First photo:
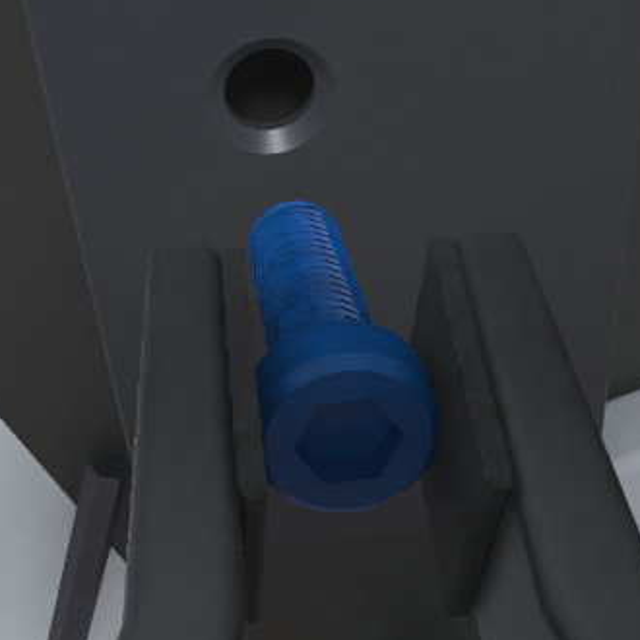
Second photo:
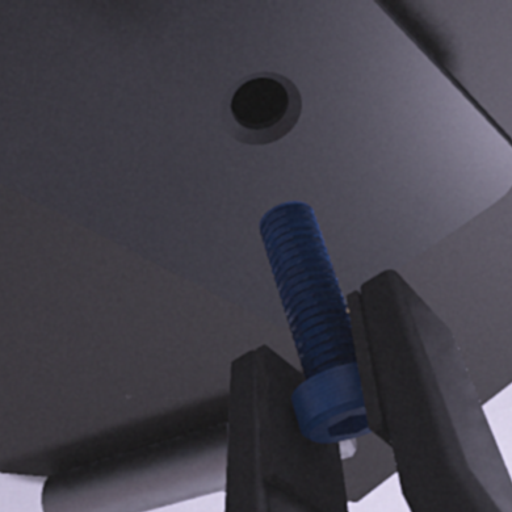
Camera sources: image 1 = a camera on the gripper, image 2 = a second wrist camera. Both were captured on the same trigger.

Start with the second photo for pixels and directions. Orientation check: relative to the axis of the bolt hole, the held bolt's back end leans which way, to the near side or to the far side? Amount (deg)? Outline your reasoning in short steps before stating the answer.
Tip at (285, 219)
30 mm back along its center line: (350, 417)
If it were straight, that would be at (324, 404)
The difference has a component of 21.7 px to the far side
At about 4.22 px/mm, that's 21.7 / 4.22 = 5.1 mm
Its back end leans asin(5.1 / 30) = 10° that way, so its tip points to the near side
Final answer: Far side, 10°
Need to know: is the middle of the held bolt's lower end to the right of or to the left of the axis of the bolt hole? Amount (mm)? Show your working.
Tip at (285, 219), bolt hole at (260, 110)
Gap along the axis ≈ 24.5 mm
Pushed straight in, it lands at (262, 109)
Its miss has a component of 2.1 px right
Scale that way ≈ 6.46 px/mm
Offset = 2.1 / 6.46 = 0.3 mm
Final answer: Right, 0.3 mm
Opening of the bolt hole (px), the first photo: (270, 97)
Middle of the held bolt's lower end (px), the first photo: (293, 241)
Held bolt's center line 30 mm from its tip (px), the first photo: (346, 433)
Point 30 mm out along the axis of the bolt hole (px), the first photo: (305, 281)
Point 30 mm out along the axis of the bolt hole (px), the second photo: (289, 249)
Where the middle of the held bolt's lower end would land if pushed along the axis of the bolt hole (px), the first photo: (267, 97)
